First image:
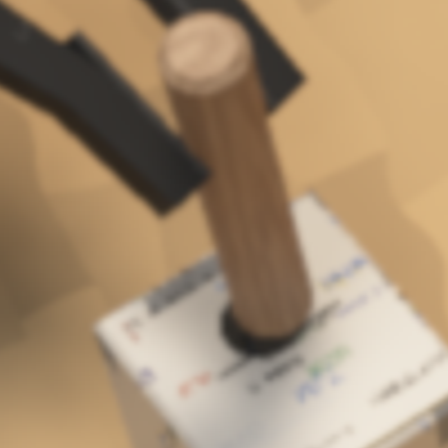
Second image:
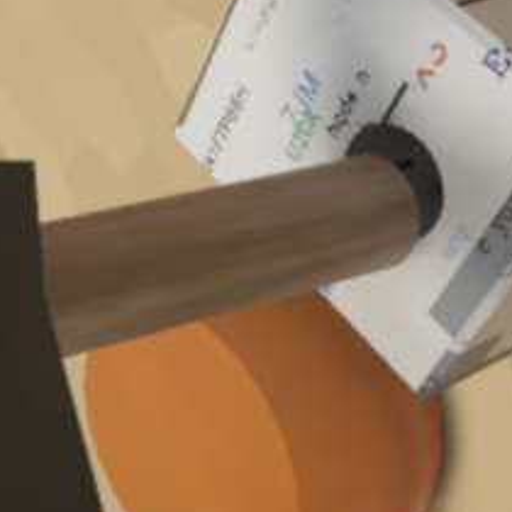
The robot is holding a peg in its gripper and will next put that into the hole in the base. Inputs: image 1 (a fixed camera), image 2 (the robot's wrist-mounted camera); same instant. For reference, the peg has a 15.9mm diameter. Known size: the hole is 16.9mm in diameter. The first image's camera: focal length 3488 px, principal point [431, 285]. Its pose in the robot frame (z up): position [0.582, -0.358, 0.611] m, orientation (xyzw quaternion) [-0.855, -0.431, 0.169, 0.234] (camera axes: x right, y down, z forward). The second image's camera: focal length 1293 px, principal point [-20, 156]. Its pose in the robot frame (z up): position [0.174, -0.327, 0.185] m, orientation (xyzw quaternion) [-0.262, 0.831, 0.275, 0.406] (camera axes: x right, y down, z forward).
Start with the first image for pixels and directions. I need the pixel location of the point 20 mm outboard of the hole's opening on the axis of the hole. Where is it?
[248, 264]
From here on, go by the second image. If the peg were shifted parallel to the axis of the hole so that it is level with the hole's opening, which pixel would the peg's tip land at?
[386, 208]
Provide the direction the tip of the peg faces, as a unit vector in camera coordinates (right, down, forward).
[0.85, -0.15, 0.51]
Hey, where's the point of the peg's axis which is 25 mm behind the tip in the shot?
[249, 242]
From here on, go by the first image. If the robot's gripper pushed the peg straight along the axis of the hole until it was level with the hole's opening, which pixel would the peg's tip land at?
[275, 306]
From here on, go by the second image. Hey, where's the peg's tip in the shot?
[382, 209]
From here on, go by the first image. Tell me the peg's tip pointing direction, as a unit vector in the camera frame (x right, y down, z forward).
[0.09, 0.46, 0.89]
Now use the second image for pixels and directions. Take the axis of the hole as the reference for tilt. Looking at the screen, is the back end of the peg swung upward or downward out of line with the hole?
upward
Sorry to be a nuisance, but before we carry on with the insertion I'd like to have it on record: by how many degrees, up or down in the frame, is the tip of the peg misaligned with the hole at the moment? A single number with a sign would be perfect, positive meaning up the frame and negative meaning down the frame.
-6°
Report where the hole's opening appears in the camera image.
[391, 182]
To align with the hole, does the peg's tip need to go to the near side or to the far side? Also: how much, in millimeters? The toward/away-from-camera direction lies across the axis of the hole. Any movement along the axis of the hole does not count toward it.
2.8 mm to the near side
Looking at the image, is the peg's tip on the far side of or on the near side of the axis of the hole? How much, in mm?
2.8 mm to the far side
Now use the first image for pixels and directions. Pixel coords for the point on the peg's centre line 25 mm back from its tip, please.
[257, 244]
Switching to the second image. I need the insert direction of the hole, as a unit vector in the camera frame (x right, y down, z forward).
[0.82, -0.24, 0.52]
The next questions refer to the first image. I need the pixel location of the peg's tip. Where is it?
[274, 304]
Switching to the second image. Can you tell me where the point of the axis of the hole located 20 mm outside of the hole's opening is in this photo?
[290, 222]
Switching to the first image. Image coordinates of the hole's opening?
[262, 321]
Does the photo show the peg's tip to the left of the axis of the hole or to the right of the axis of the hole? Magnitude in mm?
3.1 mm right
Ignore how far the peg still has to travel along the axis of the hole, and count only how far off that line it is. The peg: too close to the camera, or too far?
Too far
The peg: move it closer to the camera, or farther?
Closer
